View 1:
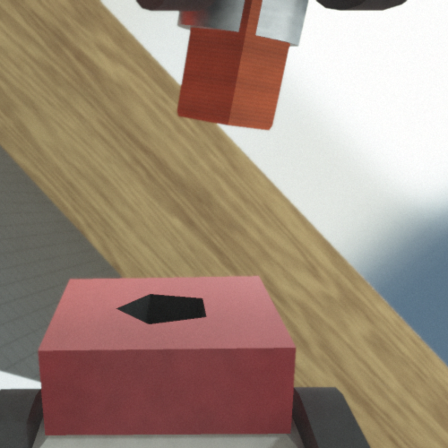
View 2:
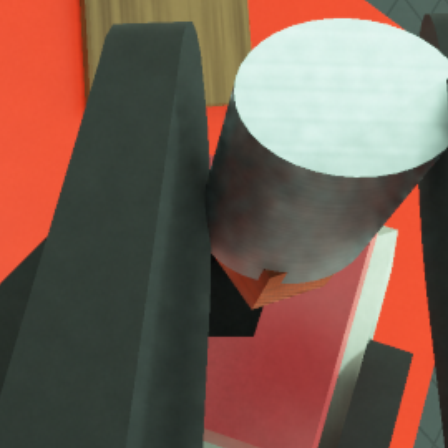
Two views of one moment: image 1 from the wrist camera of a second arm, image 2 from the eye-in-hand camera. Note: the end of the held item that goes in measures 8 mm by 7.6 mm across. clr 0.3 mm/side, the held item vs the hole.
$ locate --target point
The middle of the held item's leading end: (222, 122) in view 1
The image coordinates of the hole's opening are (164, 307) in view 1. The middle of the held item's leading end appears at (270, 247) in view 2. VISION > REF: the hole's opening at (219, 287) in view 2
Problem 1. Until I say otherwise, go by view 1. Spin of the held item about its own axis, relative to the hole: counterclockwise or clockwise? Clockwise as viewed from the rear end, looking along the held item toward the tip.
counterclockwise
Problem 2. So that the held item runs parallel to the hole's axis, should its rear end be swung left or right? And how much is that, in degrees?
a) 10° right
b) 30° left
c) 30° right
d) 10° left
d
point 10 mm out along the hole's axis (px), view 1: (163, 201)
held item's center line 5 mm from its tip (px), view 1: (234, 59)
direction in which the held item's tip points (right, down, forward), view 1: [-0.15, 0.93, 0.35]
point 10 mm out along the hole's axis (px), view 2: (208, 250)
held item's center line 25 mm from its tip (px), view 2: (337, 121)
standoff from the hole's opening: 16.6 mm
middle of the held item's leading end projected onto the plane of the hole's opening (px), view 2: (279, 310)
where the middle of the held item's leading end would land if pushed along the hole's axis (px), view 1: (218, 308)
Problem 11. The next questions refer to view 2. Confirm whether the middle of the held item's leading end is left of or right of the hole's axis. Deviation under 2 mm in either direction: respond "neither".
right
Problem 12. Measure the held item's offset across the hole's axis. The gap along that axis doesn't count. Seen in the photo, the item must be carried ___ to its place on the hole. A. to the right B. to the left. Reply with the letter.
B
